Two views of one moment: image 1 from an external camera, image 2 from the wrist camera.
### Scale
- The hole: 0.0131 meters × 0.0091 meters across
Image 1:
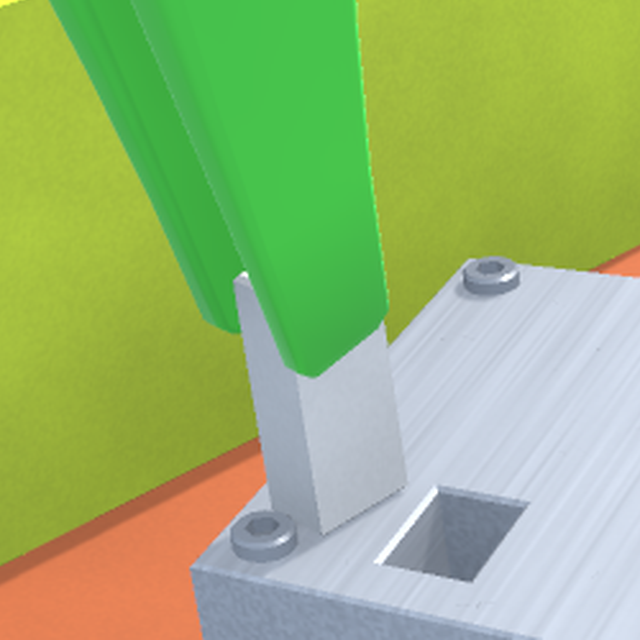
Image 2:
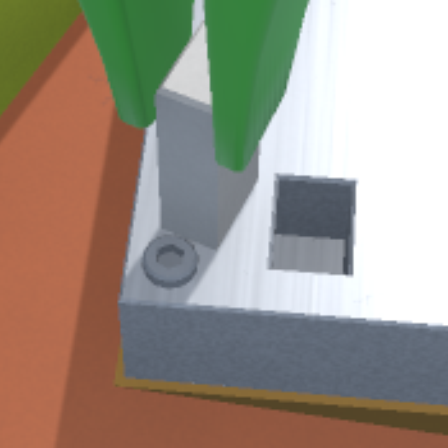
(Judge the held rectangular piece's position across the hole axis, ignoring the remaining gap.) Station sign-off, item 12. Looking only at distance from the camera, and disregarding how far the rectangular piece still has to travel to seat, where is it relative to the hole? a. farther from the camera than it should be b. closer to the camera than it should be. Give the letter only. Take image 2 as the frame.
a
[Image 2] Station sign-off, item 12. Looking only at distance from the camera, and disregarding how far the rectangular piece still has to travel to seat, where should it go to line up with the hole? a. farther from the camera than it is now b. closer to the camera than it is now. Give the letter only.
b
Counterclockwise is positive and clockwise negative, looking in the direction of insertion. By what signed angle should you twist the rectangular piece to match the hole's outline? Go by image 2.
+21°
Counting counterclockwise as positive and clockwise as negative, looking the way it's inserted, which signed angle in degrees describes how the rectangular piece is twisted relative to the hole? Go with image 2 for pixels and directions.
-21°
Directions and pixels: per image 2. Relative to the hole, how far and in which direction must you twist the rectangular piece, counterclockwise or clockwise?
Twist it 21° counterclockwise.
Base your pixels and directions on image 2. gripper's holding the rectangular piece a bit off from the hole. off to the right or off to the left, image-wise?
to the left
